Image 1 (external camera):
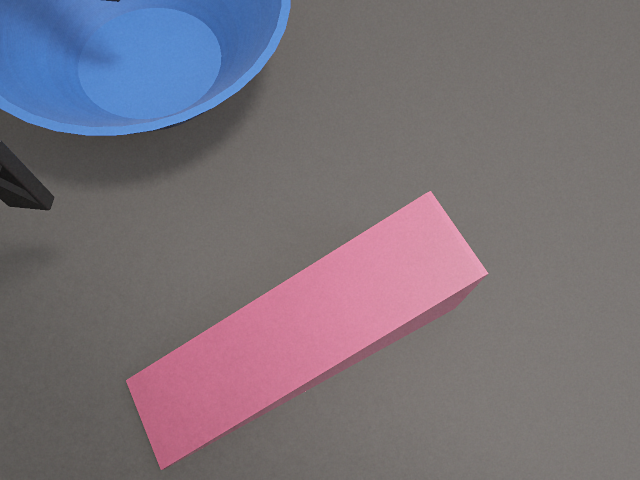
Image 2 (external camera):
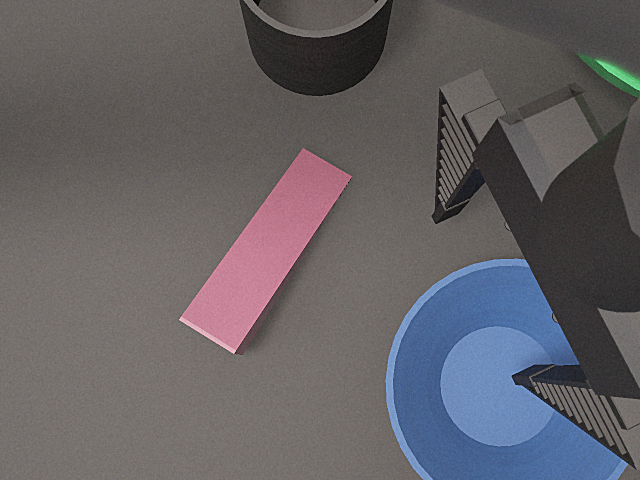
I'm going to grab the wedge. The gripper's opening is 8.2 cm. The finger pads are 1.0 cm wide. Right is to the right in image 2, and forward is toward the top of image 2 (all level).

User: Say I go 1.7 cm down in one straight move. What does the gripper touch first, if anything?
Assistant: Nothing
